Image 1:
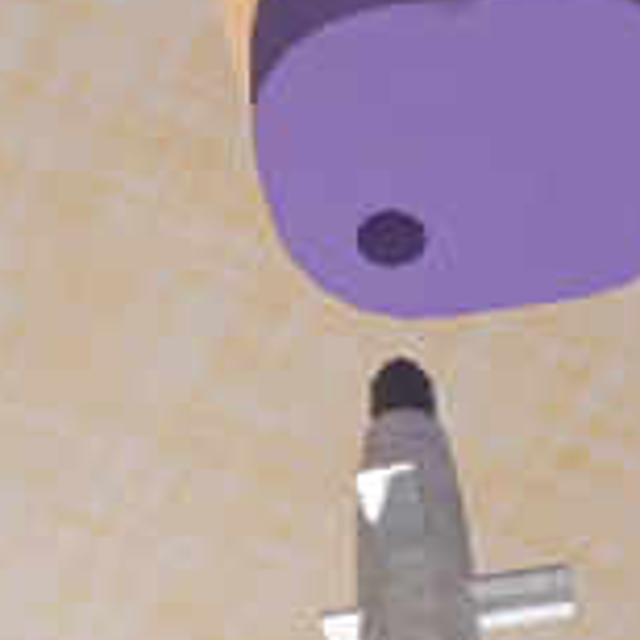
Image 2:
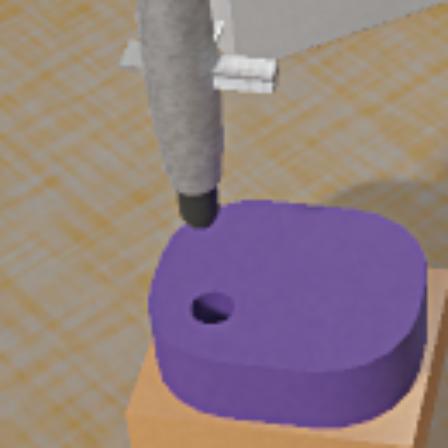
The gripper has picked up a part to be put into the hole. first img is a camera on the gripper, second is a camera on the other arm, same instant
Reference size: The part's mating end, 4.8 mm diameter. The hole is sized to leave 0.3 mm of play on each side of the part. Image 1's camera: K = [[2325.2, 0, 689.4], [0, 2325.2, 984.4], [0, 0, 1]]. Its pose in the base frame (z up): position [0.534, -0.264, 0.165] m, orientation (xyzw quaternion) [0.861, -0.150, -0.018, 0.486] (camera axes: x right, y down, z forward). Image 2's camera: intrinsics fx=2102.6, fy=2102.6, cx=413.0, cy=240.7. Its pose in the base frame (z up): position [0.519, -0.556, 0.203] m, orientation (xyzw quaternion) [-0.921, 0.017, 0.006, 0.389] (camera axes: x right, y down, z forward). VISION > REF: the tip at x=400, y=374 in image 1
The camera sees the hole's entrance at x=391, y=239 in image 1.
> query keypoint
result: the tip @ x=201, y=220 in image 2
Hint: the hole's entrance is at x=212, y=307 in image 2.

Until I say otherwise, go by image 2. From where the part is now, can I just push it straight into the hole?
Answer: Yes. It's lined up and straight, so push it straight in.
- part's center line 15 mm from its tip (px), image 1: x=411, y=525
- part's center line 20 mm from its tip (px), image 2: x=183, y=88
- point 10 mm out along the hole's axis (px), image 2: x=204, y=249
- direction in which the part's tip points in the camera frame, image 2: [0.02, 0.72, 0.70]
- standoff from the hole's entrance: 14.7 mm
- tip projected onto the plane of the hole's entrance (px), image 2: x=212, y=307
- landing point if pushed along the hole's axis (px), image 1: x=391, y=239
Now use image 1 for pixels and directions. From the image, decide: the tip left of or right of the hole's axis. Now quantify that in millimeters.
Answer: 0.0 mm
